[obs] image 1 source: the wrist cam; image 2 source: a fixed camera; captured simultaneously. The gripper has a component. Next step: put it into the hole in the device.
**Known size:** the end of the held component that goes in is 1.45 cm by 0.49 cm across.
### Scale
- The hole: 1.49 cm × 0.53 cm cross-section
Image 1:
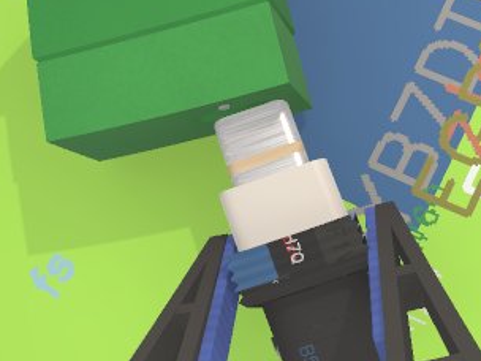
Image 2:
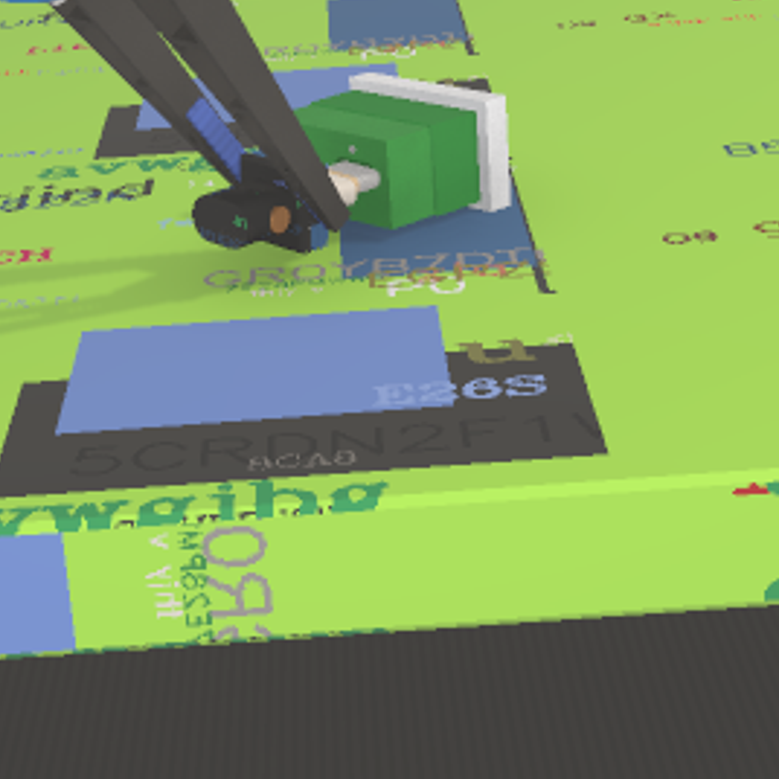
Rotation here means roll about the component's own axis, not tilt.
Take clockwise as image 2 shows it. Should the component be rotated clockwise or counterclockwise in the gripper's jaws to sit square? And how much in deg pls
5.4 degrees counterclockwise
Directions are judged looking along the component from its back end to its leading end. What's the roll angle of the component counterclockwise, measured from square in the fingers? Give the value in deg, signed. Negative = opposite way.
-5.4
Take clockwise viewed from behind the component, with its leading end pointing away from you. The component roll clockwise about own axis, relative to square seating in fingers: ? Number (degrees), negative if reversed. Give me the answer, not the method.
5.4
